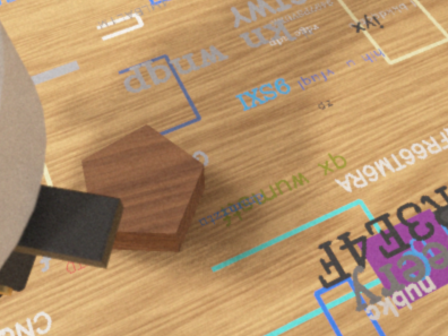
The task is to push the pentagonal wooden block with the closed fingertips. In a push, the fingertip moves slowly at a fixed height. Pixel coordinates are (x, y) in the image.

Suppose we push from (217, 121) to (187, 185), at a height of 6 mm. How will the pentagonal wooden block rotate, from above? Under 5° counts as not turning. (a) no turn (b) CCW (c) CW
c
